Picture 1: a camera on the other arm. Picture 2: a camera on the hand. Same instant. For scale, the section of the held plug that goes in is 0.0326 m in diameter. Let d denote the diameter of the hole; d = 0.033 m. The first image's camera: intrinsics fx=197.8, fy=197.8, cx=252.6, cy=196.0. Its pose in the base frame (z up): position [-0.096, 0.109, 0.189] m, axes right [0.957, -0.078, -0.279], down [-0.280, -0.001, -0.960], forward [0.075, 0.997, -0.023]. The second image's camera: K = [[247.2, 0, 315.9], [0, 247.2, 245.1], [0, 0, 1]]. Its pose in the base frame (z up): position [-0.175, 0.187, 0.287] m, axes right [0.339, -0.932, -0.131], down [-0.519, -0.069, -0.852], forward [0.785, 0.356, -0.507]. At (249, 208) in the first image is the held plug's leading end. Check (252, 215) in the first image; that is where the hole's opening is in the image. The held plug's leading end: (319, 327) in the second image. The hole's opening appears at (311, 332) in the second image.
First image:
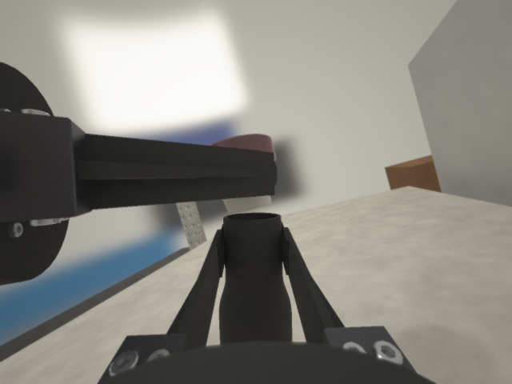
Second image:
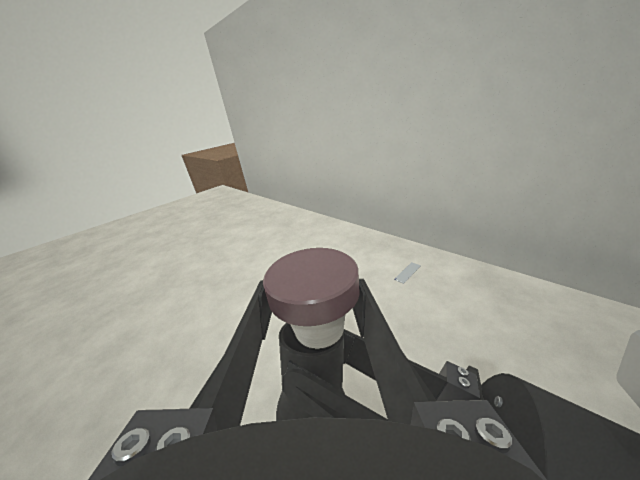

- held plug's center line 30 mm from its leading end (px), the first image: (238, 160)
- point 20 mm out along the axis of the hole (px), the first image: (251, 185)
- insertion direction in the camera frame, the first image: [0.03, 1.00, 0.04]
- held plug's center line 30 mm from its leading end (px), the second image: (312, 284)
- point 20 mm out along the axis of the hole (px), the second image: (310, 301)
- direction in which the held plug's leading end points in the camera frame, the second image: [0.12, 0.87, 0.47]
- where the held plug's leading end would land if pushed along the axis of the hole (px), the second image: (319, 336)
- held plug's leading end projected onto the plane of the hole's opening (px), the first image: (250, 217)
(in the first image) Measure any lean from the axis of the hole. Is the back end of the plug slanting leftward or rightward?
It slants leftward.
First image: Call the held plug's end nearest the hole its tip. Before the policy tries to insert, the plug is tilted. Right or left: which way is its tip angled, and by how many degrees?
Right, 11.9 degrees
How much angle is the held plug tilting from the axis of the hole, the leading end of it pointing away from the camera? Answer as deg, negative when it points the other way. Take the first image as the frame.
-1.7
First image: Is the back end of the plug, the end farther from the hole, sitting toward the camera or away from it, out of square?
Away from it
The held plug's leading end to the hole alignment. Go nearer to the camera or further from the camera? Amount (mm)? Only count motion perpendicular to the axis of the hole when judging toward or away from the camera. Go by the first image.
further, 5.7 mm
